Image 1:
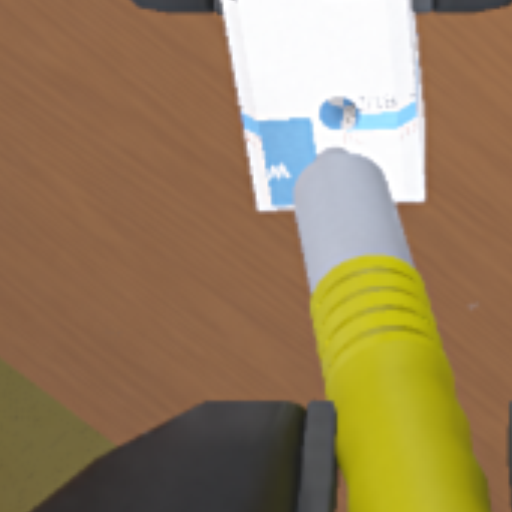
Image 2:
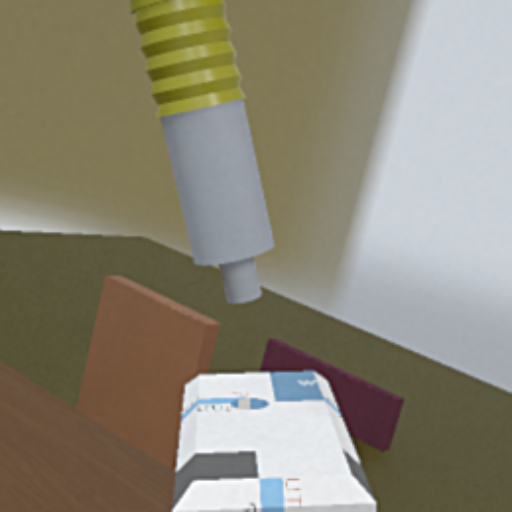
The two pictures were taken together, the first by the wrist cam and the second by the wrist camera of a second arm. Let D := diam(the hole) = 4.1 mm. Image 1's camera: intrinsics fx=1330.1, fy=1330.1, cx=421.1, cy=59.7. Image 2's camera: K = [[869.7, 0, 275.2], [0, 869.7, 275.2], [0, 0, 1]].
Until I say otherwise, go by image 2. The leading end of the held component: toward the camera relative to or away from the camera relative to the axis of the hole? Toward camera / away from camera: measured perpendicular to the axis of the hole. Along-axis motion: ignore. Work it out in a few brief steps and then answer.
Image 2: tip at [244, 298], hole at [250, 403]
Image 1: tip at [333, 162], hole at [339, 114]
Let g be the gap along the axis, d the offset away from image 2's camera, and s the offset to the right in image 2
s ≈ -0.4 mm
In image 2 it looks 10.6 mm out along the axis: 0.94 g + 0.33 d = 10.6
In image 1 it looks 4.3 mm out along the axis: 0.54 g + 0.83 d + 0.14 s = 4.3
Solving: g = 12.2 mm, d = -2.7 mm
Answer: Toward

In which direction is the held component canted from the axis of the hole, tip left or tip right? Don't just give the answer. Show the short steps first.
Tip at [244, 298]
20 mm back along its center line: [200, 103]
If it were straight, that would be at [240, 99]
The difference has a component of 39.8 px left
At about 10.25 px/mm, that's 39.8 / 10.25 = 3.9 mm
Its tail end leans asin(3.9 / 20) = 11° that way, so its tip points right
Answer: Right

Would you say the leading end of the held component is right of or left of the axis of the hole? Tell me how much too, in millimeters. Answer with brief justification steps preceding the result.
Tip at [244, 298], hole at [250, 403]
Gap along the axis ≈ 12.3 mm
Pushed straight in, it lands at [247, 412]
Its miss has a component of 3.6 px left
Scale that way ≈ 9.38 px/mm
Offset = 3.6 / 9.38 = 0.4 mm
Answer: Left, 0.4 mm

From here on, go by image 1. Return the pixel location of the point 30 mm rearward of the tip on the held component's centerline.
[391, 395]

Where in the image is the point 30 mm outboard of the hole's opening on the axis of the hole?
[318, 321]

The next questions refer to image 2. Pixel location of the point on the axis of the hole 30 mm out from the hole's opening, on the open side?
[244, 121]

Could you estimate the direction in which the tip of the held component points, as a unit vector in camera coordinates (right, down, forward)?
[0.21, 0.95, 0.21]

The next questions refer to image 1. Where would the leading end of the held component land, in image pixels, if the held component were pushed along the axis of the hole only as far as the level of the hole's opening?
[340, 90]
